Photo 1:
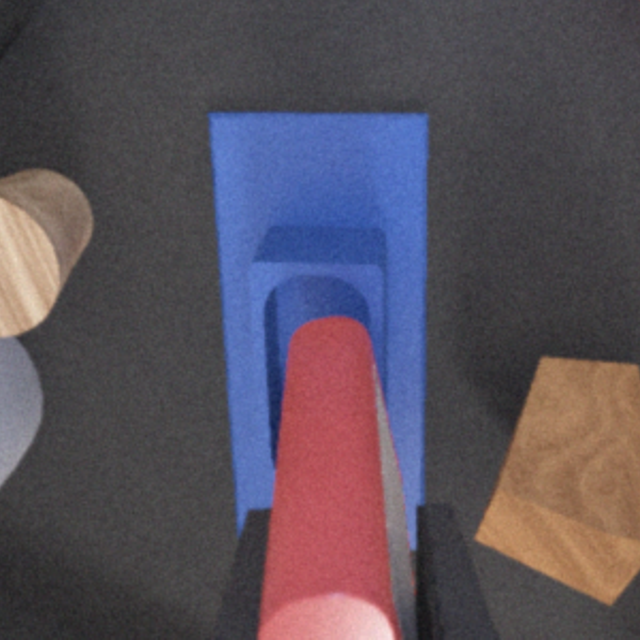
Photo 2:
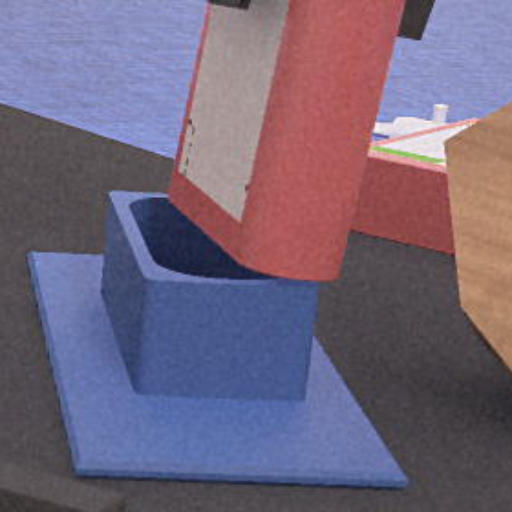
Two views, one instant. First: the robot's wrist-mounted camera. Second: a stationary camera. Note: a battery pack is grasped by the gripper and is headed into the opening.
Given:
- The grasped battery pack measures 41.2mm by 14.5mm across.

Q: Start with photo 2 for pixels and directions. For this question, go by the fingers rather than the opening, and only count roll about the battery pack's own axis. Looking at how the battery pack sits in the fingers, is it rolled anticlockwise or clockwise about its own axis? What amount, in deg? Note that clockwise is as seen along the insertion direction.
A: Anticlockwise, 11°
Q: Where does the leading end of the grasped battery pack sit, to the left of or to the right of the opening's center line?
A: Right
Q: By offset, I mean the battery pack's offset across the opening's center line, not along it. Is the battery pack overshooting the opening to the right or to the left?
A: right
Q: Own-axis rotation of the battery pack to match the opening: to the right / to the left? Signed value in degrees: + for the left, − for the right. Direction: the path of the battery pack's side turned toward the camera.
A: +11
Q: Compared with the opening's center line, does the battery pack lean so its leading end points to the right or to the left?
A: Left
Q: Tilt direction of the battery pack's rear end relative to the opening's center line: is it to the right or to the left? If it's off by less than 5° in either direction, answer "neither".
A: Right
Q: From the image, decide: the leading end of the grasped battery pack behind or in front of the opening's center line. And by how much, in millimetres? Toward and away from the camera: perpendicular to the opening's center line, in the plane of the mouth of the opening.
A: In front, 3 mm
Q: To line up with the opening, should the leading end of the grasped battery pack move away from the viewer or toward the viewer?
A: Away
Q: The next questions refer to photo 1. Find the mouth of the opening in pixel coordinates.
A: (318, 389)
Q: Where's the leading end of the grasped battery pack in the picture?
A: (347, 416)
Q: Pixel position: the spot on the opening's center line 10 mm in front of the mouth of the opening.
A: (311, 425)
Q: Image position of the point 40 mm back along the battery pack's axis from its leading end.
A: (351, 616)
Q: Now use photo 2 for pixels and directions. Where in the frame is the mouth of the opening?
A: (206, 235)
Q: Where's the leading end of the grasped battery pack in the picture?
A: (248, 235)
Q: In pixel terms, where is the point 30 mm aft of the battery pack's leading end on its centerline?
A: (296, 20)
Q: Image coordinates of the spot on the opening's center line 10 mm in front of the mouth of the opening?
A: (213, 165)
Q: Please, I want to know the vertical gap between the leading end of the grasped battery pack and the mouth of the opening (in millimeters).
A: 1 mm
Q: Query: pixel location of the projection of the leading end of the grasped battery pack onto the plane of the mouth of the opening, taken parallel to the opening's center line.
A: (247, 245)
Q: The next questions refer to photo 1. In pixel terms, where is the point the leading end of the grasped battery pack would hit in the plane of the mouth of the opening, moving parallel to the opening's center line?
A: (347, 411)
